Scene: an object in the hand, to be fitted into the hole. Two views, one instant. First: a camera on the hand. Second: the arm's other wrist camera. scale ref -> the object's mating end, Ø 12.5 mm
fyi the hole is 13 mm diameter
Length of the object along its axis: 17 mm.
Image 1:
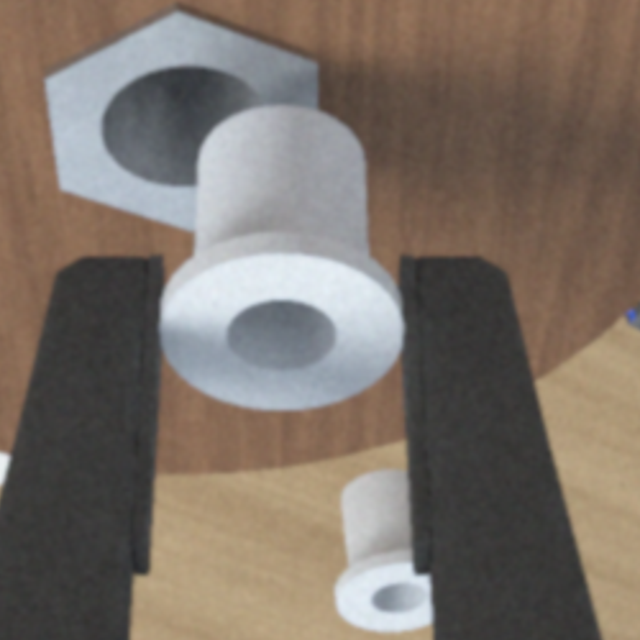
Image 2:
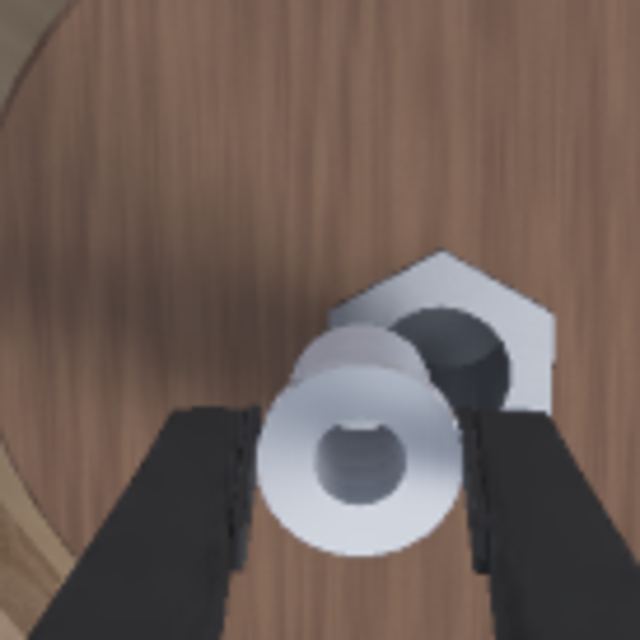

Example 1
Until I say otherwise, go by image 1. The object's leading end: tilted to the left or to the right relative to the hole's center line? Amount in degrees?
4 degrees right
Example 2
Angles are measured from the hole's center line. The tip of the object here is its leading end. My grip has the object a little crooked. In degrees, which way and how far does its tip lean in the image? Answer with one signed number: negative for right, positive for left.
-4°
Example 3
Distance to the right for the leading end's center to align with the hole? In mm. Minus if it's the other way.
-7
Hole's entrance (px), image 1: (185, 128)
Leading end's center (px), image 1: (281, 165)
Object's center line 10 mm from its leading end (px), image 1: (281, 264)
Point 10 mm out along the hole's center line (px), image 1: (190, 222)
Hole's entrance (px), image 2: (441, 374)
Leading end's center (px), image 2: (360, 390)
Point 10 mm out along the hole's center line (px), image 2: (436, 413)
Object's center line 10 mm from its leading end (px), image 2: (360, 432)
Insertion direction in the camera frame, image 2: [0.09, -0.28, 0.95]
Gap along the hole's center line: 5 mm
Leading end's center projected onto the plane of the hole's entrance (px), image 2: (364, 372)
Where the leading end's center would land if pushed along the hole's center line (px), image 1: (277, 122)
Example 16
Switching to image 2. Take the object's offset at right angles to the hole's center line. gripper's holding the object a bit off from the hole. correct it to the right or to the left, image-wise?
to the right
